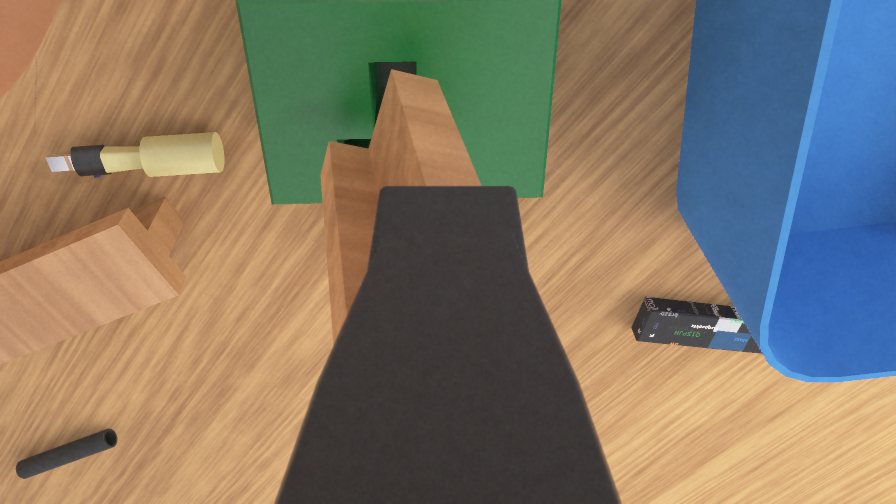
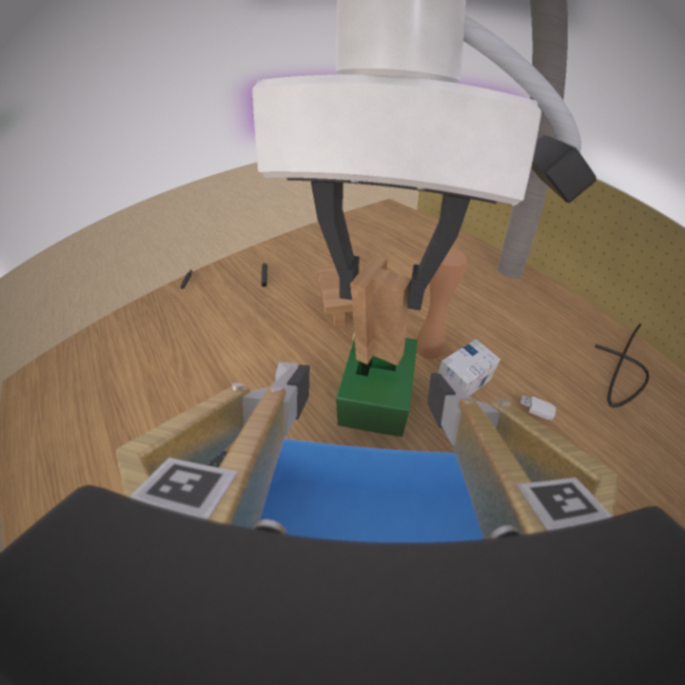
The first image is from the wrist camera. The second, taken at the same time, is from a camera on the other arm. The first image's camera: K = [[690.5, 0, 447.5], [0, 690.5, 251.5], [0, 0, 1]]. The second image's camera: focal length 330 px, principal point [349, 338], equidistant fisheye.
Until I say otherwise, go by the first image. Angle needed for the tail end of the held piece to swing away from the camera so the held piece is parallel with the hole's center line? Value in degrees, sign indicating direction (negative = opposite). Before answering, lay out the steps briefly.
Leading end at [396, 133]
20 mm back along its center line: [407, 172]
If it were straight, that would be at [395, 170]
The difference has a component of 1.5 px farther from the camera
At about 3.65 px/mm, that's 1.5 / 3.65 = 0.4 mm
Its tail end leans asin(0.4 / 20) = 1° that way, so its leading end points closer to the camera
Final answer: -1
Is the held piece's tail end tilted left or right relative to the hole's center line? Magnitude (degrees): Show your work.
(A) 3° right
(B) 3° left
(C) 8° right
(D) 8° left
Leading end at [396, 133]
20 mm back along its center line: [407, 172]
If it were straight, that would be at [395, 170]
The difference has a component of 11.2 px right
At about 4.17 px/mm, that's 11.2 / 4.17 = 2.7 mm
Its tail end leans asin(2.7 / 20) = 8° that way, so its leading end points left
Final answer: C
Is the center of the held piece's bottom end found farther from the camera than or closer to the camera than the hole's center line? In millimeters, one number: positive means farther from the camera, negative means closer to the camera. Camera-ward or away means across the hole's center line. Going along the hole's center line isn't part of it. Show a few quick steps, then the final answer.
The first image: leading end at [396, 133], hole at [395, 120]
The second image: leading end at [382, 352], hole at [377, 363]
Let g be the gap along the axis, d the offset away from the first image's camera, and s the offset to the right in the first image
s ≈ 0.5 mm
In the first image it looks 3.4 mm out along the axis: 0.43 g + 0.9 d = 3.4
In the second image it looks 9.3 mm out along the axis: 0.65 g + 0.12 d - 0.75 s = 9.3
Solving: g = 15.6 mm, d = -3.7 mm
Final answer: -3.7
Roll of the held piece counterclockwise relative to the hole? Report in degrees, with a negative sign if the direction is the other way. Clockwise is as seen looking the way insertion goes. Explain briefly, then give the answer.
Across its leading end, its midline runs from [334, 120] to [455, 145]
Matched to the hole, that would run from [332, 138] to [458, 127]
So it's rolled about 18° clockwise
Final answer: -18
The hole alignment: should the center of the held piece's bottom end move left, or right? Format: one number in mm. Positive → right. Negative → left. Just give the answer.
-0.5
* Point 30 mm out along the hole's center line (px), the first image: [393, 172]
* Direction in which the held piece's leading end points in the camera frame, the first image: [-0.18, -0.60, 0.78]
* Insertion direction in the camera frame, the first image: [-0.05, -0.59, 0.81]
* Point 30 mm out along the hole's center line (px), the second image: [379, 339]
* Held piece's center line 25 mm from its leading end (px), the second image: [383, 334]
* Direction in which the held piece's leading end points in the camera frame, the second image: [0.06, 0.61, 0.79]
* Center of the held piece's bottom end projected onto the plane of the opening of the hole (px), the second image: [381, 364]
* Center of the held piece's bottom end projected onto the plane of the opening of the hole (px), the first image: [397, 108]
